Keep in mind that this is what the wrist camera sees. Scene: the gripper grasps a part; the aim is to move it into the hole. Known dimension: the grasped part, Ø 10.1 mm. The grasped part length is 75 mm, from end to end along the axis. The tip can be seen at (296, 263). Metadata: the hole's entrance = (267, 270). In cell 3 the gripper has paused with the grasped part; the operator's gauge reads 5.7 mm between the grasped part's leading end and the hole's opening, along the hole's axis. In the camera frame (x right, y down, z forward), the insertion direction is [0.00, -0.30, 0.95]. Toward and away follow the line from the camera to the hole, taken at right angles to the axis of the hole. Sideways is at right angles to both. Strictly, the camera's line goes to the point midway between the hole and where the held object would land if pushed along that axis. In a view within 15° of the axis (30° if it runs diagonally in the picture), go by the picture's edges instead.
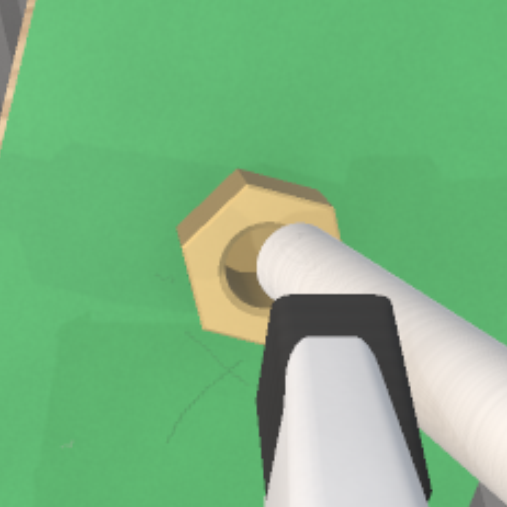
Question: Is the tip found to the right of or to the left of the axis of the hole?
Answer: Right
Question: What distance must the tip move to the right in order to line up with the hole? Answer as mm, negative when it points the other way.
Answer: -3.4
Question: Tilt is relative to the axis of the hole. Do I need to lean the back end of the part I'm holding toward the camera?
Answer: Yes.
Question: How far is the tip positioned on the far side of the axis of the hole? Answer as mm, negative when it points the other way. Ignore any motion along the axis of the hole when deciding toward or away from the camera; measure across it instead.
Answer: -0.5
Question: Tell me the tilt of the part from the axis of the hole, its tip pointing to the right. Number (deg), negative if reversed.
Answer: -9
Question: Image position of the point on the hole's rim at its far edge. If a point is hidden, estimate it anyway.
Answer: (287, 304)
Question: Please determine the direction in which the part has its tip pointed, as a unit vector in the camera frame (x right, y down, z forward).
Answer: [-0.19, -0.32, 0.93]
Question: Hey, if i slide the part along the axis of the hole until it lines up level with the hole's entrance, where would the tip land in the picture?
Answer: (289, 252)
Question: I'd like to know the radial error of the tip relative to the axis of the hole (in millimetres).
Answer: 3.5 mm
